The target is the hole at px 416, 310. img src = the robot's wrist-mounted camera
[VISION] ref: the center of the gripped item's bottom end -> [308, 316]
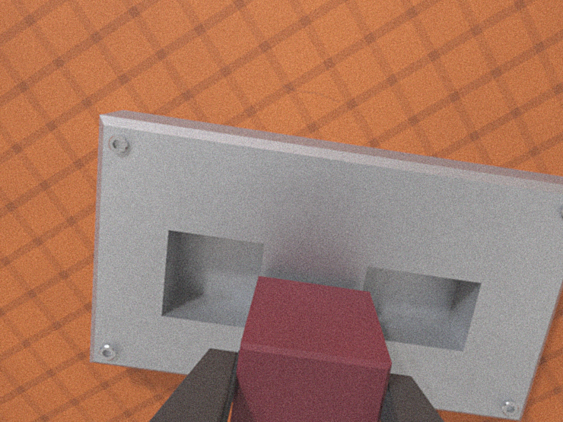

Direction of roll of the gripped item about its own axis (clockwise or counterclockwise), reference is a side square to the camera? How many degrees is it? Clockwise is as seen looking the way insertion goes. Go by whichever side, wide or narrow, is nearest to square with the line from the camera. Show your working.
Across its leading end, its midline runs from [257, 308] to [359, 323]
Square to the camera, that would run from [256, 316] to [360, 316]
So it's rolled about 9° clockwise
Final answer: Clockwise, 9°
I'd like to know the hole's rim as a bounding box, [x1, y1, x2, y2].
[353, 266, 481, 351]
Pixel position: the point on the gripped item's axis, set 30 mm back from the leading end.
[309, 394]
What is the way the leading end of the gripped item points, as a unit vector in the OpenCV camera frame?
[0.01, -0.21, 0.98]
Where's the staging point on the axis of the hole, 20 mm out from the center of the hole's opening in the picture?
[437, 358]
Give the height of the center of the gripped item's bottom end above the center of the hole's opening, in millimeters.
2.9 mm
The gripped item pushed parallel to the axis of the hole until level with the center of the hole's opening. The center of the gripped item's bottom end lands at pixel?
[308, 310]
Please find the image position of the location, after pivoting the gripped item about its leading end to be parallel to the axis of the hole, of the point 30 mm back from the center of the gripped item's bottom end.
[308, 401]
